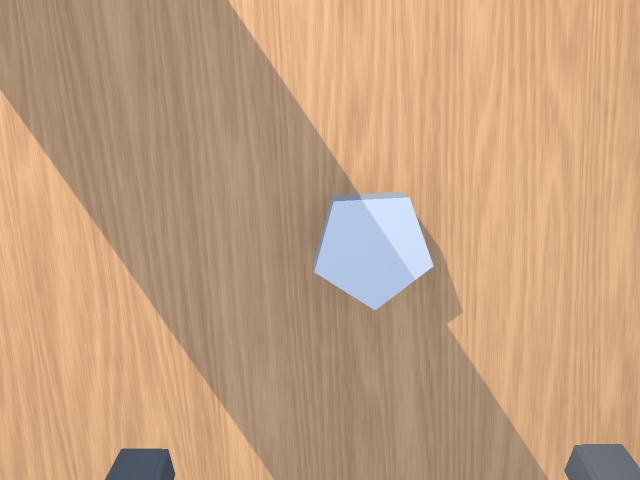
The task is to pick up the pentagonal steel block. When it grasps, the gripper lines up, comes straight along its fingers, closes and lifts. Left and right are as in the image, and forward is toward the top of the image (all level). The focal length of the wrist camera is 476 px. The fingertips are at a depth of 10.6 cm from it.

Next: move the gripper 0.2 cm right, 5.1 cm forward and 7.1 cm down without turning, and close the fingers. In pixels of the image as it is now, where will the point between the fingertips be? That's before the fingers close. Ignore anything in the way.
(357, 195)

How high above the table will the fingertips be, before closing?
0.8 cm

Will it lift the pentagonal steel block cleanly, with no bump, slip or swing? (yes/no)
yes
